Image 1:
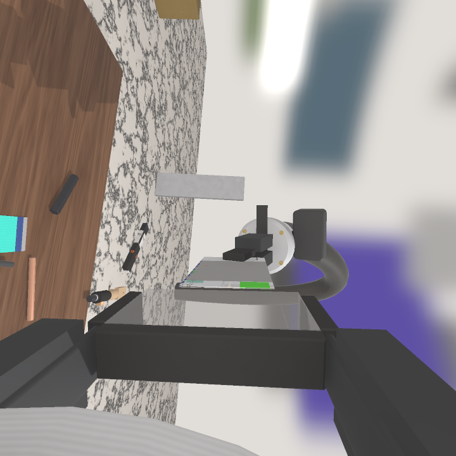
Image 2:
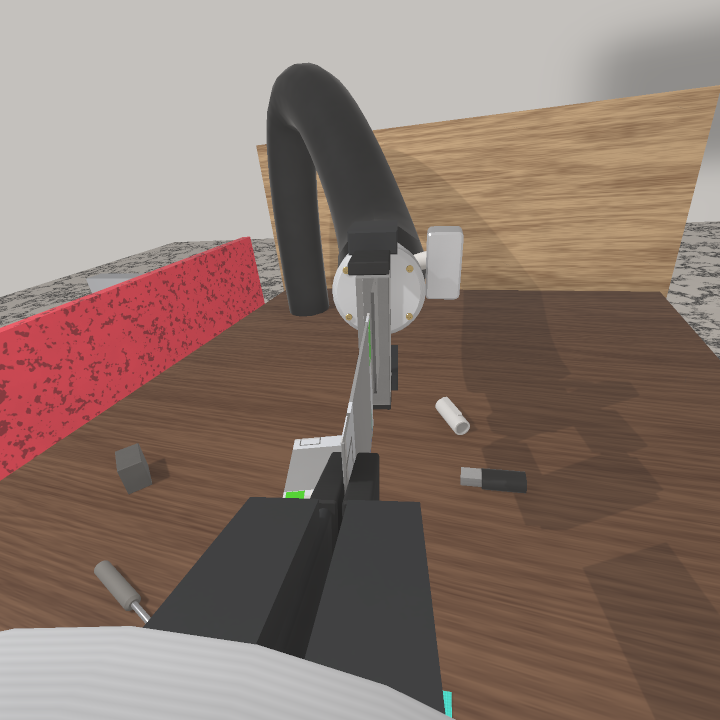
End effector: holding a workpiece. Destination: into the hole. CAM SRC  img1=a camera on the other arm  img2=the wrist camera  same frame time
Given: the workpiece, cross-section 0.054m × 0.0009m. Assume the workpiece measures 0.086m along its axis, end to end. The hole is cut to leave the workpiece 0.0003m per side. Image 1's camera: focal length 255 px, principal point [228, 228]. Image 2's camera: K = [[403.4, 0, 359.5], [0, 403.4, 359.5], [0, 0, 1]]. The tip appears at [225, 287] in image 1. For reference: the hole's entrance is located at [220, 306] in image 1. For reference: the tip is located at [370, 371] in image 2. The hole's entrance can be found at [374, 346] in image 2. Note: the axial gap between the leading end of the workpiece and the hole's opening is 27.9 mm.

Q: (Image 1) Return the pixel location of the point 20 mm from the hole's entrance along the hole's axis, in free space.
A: [224, 292]

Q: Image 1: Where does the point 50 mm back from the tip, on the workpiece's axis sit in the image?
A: [231, 266]

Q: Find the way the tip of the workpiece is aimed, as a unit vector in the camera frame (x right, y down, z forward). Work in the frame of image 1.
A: [-0.08, 0.08, -0.99]

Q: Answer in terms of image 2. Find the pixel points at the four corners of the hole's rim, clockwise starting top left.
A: [370, 294], [373, 294], [376, 392], [374, 392]

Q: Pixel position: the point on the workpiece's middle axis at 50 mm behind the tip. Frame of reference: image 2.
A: [361, 442]

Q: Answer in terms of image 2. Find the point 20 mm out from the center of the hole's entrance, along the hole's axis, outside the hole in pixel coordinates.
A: [371, 363]

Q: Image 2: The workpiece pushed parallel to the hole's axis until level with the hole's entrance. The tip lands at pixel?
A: [374, 346]

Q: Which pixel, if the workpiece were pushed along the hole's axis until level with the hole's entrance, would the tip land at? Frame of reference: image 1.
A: [220, 306]

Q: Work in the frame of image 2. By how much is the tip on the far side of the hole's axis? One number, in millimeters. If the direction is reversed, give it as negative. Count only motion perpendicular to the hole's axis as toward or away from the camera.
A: 0.0

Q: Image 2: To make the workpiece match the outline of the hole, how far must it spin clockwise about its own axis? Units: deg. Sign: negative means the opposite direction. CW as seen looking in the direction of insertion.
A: 0

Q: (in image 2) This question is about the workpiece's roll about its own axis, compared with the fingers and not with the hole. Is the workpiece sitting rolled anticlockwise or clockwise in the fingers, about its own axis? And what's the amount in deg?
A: 0°
